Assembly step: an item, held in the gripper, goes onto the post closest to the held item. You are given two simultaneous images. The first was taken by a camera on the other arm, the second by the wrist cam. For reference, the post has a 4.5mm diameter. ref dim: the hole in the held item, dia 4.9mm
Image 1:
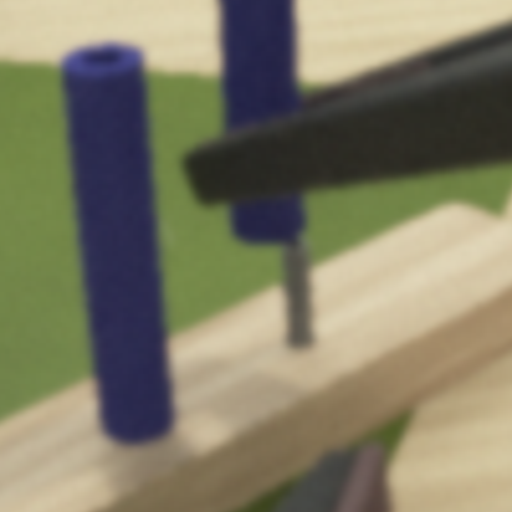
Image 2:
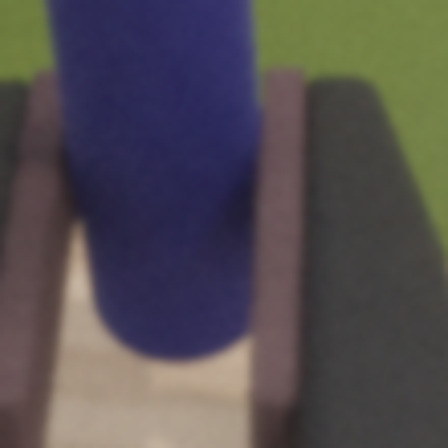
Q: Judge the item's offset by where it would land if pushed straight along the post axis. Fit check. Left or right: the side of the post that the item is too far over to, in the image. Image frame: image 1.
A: Left

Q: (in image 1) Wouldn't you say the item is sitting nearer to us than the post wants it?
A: Yes
